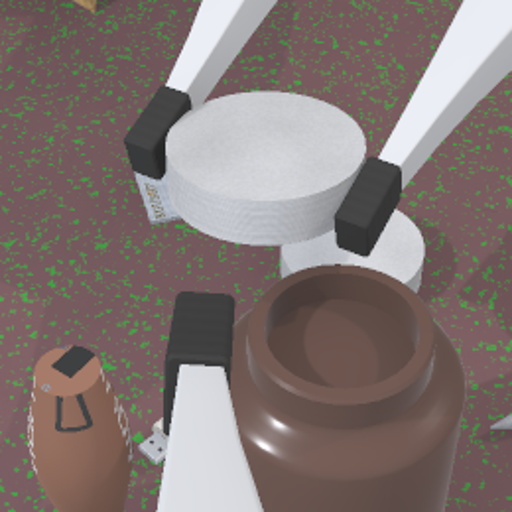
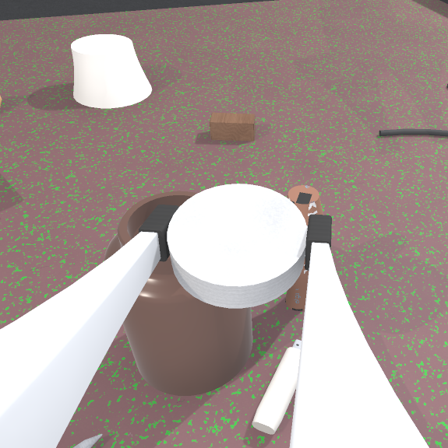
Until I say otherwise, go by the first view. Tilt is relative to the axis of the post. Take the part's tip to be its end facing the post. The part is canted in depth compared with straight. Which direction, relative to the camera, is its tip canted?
Toward the camera

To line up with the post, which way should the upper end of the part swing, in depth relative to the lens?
Toward the lens

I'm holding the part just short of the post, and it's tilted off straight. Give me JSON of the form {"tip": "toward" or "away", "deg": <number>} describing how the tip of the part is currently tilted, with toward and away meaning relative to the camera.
{"tip": "toward", "deg": 7}

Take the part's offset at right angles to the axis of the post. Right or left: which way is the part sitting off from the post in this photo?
left

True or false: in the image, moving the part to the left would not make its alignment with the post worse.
False

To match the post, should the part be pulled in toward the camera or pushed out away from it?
Pulled in
